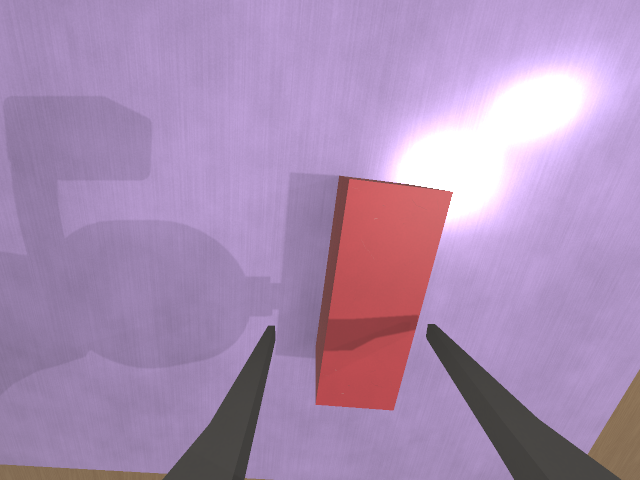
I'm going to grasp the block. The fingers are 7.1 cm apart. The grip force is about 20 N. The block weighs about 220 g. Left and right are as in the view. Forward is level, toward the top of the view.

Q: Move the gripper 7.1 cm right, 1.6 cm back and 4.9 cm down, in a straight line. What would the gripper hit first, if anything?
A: The block
